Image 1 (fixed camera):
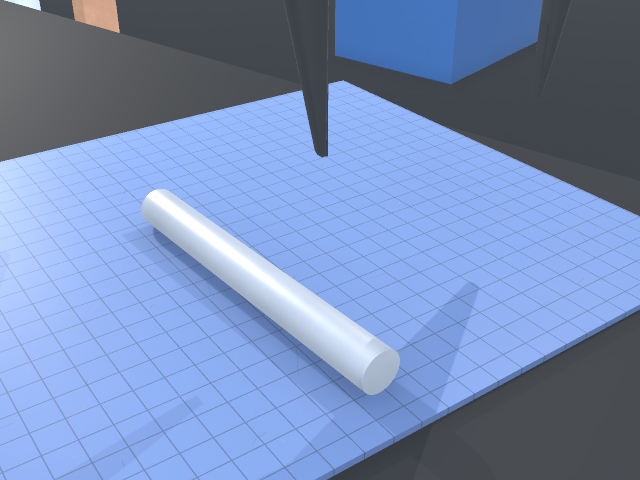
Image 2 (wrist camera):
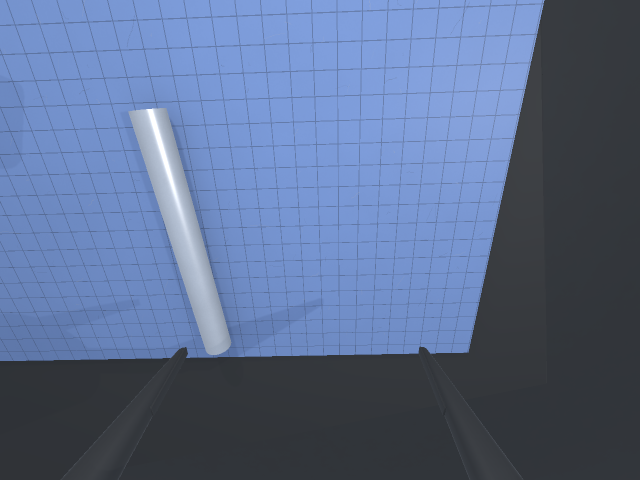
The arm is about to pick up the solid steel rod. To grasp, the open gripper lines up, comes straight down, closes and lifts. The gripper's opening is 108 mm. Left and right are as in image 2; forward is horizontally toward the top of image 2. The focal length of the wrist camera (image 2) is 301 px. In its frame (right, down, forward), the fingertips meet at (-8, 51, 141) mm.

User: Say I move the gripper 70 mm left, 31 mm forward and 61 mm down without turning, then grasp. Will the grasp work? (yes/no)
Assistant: yes
